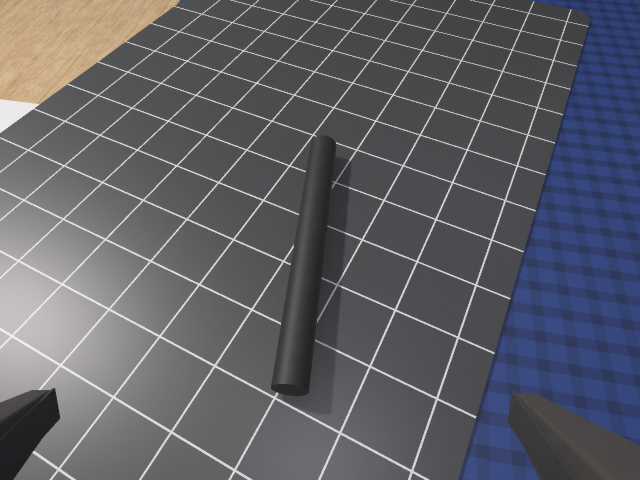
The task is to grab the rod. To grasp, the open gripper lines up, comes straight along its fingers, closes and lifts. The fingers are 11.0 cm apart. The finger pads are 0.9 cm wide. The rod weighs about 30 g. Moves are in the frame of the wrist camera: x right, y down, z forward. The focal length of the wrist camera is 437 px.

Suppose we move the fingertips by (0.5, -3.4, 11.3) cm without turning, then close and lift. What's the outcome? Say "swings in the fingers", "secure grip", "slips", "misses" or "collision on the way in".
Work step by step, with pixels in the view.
Open fingertips: (202, 251) and (421, 251)
Their height above the table: 1.7 cm
Way in: clear.
The fingers overlap it by 0.4 cm from their tips.
They meet a corner or a slope.
That's too steep for friction to hold.
Answer: slips

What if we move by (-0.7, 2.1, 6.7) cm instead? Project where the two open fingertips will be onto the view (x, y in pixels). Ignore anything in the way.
(142, 391) and (419, 393)

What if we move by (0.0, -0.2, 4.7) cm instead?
(138, 347) and (451, 349)

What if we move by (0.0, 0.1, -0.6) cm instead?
(41, 419) and (521, 423)

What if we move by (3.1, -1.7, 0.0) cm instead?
(185, 335) and (638, 337)

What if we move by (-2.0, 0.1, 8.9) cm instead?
(132, 332) and (378, 333)
